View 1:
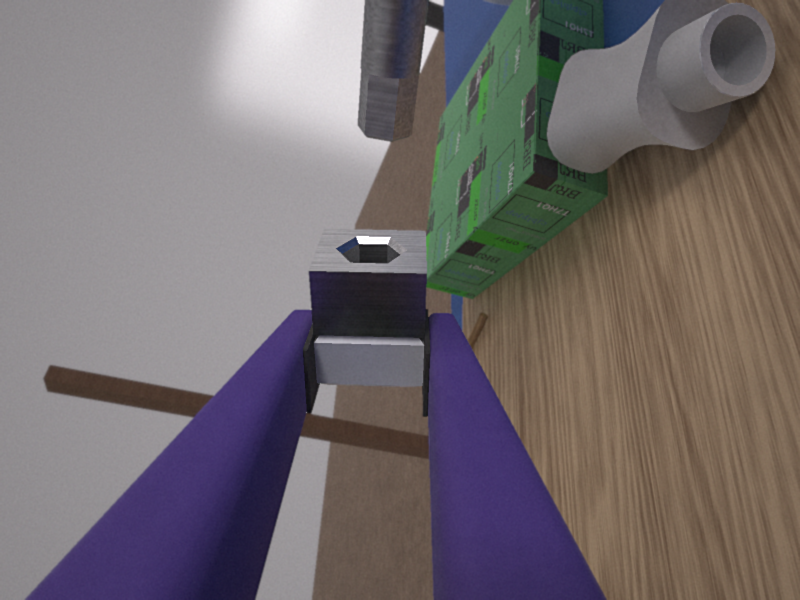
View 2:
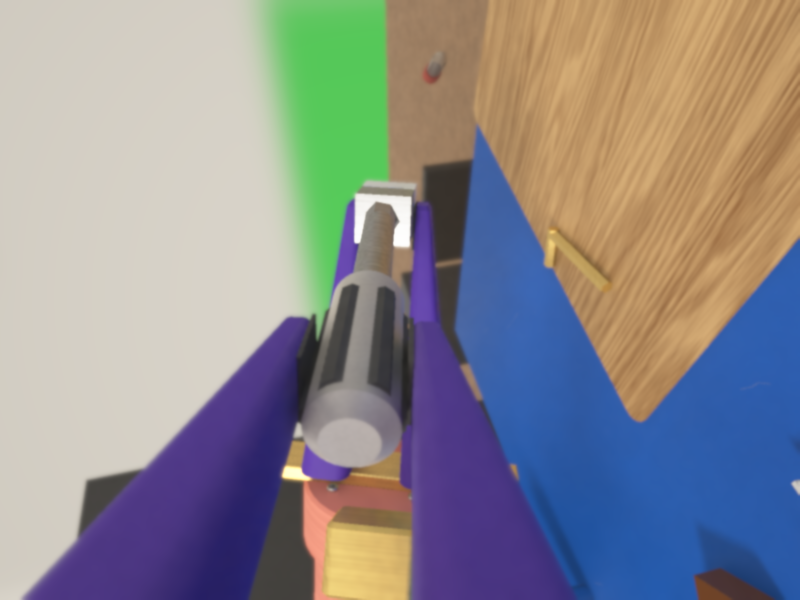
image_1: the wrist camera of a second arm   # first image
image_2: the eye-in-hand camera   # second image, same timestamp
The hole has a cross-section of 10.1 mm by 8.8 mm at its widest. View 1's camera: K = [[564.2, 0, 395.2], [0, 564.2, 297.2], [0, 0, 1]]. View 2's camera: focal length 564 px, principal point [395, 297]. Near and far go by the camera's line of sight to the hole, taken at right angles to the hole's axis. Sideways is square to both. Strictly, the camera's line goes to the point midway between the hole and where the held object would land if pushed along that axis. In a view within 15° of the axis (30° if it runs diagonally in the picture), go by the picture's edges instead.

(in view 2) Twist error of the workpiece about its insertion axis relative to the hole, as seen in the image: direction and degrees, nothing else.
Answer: clockwise 11°
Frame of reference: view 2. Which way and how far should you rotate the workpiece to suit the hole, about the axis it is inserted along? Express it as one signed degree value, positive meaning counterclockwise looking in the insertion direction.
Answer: +11°
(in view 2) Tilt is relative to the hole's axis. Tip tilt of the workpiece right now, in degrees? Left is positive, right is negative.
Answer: +7°
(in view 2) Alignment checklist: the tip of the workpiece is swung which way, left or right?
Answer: left
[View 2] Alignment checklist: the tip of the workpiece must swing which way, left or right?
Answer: right
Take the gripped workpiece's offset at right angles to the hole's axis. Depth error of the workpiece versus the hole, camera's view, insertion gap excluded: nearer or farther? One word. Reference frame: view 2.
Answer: nearer
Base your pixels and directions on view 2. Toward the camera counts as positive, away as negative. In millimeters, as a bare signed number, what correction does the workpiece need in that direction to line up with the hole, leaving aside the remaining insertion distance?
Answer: -7
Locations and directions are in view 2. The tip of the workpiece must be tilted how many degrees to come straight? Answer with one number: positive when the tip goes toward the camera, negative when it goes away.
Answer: -2°
